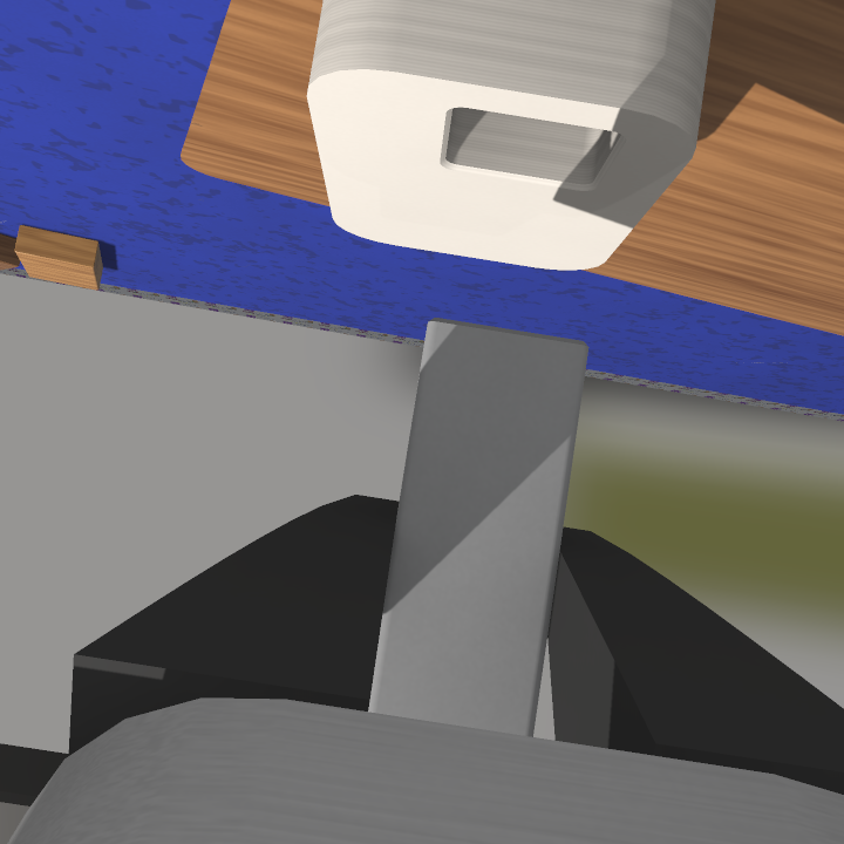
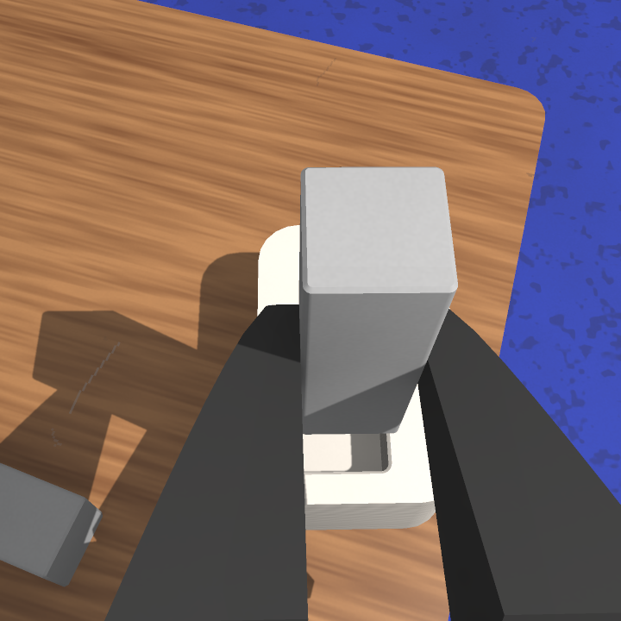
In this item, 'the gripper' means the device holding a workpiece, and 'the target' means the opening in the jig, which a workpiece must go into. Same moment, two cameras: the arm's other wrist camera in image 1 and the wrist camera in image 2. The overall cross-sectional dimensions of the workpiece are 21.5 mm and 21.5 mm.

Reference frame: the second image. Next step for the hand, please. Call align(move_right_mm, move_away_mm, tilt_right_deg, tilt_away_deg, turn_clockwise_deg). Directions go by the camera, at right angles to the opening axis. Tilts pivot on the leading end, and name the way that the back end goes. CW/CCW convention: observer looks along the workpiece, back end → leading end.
align(0.4, 0.1, 0, 0, 0)
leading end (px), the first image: [501, 342]
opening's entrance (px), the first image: [526, 152]
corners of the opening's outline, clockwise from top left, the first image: [452, 107], [623, 135], [590, 190], [444, 167]
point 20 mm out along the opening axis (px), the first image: [506, 287]
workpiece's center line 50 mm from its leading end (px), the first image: [447, 699]
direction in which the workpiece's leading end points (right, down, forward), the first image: [0.15, -0.98, 0.09]
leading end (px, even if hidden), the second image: [346, 388]
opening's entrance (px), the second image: [341, 426]
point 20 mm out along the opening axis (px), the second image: [346, 400]
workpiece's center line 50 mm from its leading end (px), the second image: [367, 277]
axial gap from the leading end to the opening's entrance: 27.9 mm
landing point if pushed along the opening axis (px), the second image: [339, 426]
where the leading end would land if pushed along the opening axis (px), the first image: [529, 153]
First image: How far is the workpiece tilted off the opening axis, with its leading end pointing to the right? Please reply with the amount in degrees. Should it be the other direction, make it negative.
0
